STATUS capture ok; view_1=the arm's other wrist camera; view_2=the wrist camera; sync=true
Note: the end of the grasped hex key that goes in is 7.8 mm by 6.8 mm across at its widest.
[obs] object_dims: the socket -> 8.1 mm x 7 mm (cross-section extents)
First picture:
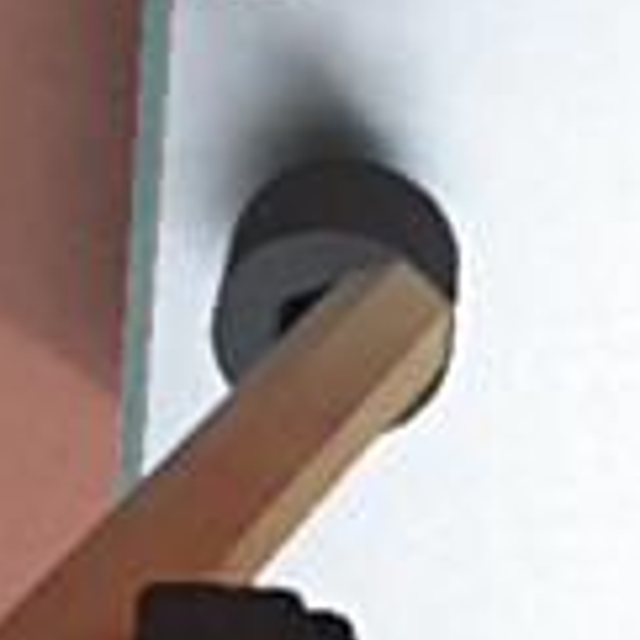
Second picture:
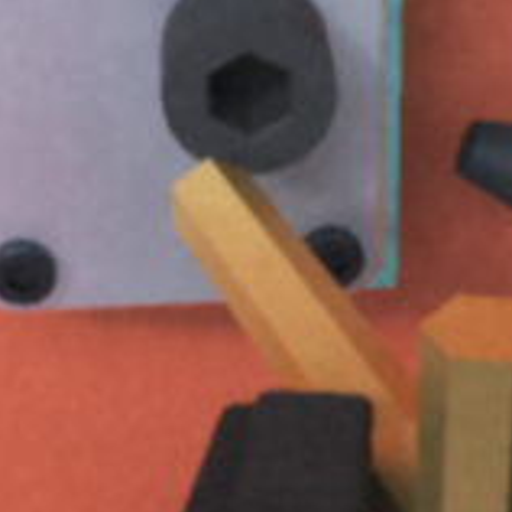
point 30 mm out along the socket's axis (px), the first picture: (282, 618)
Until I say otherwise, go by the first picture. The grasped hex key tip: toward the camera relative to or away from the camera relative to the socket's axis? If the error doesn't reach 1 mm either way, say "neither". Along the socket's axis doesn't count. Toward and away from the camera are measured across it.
toward
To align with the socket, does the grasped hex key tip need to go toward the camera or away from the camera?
away
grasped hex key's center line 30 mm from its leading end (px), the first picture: (173, 556)
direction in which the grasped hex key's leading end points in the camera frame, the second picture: [-0.45, -0.45, 0.77]
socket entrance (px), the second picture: (250, 97)
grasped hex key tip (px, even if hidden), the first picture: (397, 315)
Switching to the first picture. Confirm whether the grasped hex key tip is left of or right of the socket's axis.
right
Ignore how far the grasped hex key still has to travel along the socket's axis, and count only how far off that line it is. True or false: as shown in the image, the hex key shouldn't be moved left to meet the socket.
False
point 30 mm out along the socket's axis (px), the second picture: (268, 277)
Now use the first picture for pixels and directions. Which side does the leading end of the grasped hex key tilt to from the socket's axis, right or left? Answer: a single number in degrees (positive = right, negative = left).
18
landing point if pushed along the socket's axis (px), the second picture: (206, 159)
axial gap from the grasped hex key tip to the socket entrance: 6.5 mm
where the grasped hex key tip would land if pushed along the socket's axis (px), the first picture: (404, 264)
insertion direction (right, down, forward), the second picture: [-0.14, -0.48, 0.87]
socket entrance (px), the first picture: (331, 339)
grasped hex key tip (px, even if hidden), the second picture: (208, 195)
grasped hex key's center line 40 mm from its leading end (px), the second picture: (408, 466)
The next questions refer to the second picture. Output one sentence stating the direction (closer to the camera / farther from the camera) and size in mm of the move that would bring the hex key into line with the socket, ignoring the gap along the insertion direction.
Move it 5.8 mm closer to the camera.
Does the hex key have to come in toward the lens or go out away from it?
in
